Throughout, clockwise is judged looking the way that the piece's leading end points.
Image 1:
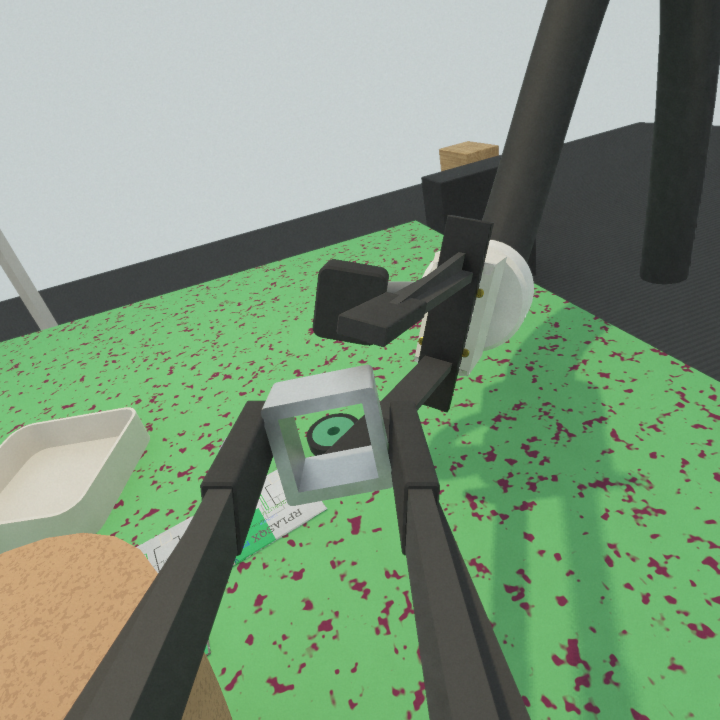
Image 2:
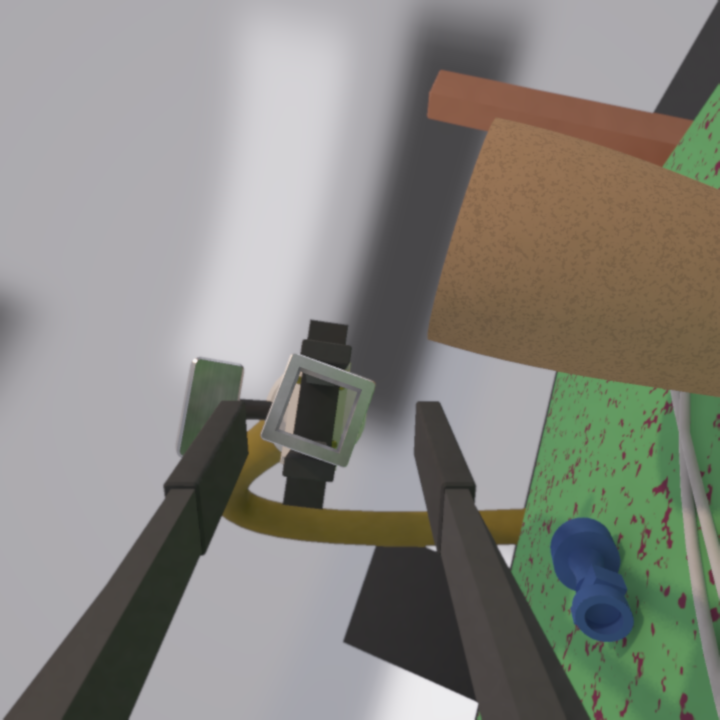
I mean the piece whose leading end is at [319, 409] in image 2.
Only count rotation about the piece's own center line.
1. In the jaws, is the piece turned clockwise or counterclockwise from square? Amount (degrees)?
Counterclockwise, 12.1°
